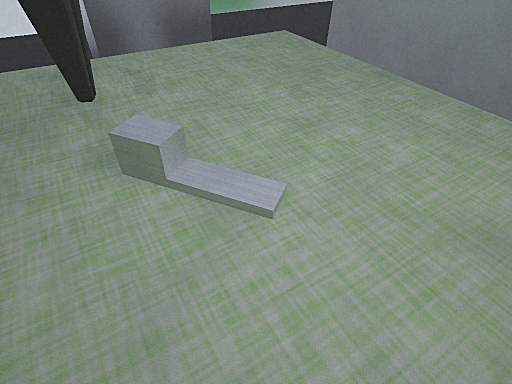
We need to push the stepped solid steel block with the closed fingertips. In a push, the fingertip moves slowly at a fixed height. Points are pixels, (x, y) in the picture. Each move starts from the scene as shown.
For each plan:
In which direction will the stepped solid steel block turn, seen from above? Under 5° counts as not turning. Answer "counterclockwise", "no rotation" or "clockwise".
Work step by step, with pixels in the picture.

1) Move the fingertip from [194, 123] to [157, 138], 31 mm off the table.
Center of mass: [174, 160]
Looking along the push, its line passes 20 mm right of the center of mass.
Pushing on the right turns it counterclockwise.
Answer: counterclockwise

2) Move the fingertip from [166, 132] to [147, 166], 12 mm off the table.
Center of mass: [174, 160]
Looking along the push, its line passes 24 mm right of the center of mass.
Pushing on the right turns it counterclockwise.
Answer: counterclockwise

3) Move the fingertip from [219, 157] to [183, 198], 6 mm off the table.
Center of mass: [174, 160]
Looking along the push, its line passes 26 mm left of the center of mass.
Pushing on the left turns it clockwise.
Answer: clockwise

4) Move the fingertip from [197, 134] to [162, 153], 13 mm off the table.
Center of mass: [174, 160]
Looking along the push, its line passes 22 mm right of the center of mass.
Pushing on the right turns it counterclockwise.
Answer: counterclockwise

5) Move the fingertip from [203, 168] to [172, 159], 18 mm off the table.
Center of mass: [174, 160]
The line of the push goes through the center of mass.
That leaves almost no lever to turn it.
Answer: no rotation

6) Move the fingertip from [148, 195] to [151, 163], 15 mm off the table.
Center of mass: [174, 160]
Looking along the push, its line passes 20 mm left of the center of mass.
Pushing on the left turns it clockwise.
Answer: clockwise

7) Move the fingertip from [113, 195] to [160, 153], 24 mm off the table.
Center of mass: [174, 160]
Looking along the push, its line passes 10 mm left of the center of mass.
Pushing on the left turns it clockwise.
Answer: clockwise

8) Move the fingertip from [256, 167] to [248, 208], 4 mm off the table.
Center of mass: [174, 160]
Looking along the push, its line passes 72 mm left of the center of mass.
Pushing on the left turns it clockwise.
Answer: clockwise
